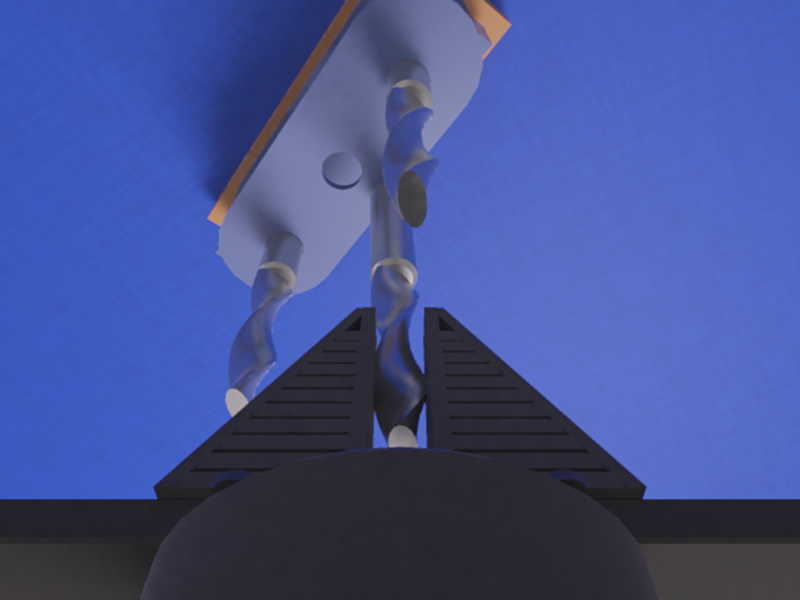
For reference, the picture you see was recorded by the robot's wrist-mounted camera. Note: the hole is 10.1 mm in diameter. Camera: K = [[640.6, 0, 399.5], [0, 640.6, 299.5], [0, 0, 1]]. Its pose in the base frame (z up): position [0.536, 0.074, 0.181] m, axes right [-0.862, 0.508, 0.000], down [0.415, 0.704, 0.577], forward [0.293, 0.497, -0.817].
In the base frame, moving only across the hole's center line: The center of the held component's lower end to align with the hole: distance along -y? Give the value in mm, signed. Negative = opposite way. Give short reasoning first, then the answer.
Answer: Move right ≈ -12.5 mm, along [-0.79, 0.61, 0.00]
Move farther from the camera ≈ -4.5 mm, along [0.61, 0.79, 0.00]
y: -12.5 × 0.61 + -4.5 × 0.79 = -11.2 mm
=> +11.2
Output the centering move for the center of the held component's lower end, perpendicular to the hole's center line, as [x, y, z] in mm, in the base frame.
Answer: [7.2, -11.2, 0.0]
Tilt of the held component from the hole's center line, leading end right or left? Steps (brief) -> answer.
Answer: Leading end at (389,197)
50 mm back along its center line: (396,322)
If it were straight, that would be at (385,316)
The difference has a component of 11.4 px right
At about 5.32 px/mm, that's 11.4 / 5.32 = 2.1 mm
Its rear end leans asin(2.1 / 50) = 2° that way, so its leading end points left
=> Left
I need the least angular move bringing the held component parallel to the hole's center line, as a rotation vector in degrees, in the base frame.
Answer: [3, 1, 0]
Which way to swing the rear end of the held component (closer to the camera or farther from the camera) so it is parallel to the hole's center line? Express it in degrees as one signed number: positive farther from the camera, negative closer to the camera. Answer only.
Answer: -1
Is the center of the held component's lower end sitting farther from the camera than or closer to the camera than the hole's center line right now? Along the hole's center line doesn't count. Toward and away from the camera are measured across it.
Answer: Farther
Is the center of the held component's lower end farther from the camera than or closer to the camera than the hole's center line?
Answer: Farther
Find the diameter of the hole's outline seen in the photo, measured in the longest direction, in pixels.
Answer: 41
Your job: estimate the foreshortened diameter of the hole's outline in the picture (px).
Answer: 37
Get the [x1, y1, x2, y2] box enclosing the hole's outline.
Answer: [321, 152, 361, 189]
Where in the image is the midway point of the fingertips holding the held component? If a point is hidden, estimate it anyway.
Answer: (399,324)
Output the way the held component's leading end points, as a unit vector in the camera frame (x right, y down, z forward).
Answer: [-0.04, -0.60, 0.80]
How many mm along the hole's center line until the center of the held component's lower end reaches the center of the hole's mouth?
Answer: 2.3 mm
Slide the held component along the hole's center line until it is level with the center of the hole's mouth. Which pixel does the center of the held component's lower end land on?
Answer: (389,193)
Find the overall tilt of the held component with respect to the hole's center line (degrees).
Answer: 3
